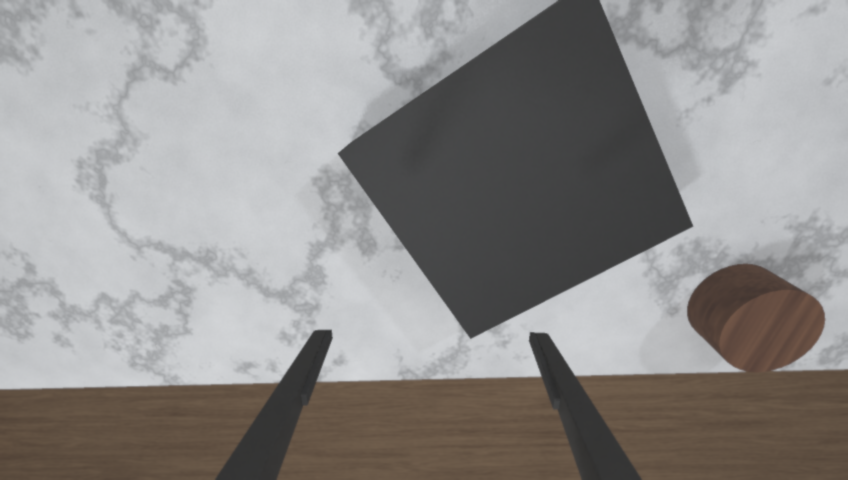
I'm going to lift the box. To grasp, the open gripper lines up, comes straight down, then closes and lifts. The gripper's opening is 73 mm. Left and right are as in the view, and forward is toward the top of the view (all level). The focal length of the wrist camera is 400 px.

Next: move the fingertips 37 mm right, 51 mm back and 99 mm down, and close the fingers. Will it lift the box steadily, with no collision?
No

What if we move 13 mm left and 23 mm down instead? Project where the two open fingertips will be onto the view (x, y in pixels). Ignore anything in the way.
[313, 300] and [485, 302]

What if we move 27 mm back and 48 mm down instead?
[359, 320] and [503, 322]

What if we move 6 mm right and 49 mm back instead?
[355, 430] and [530, 433]

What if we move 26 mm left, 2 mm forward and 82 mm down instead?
[319, 243] and [449, 244]
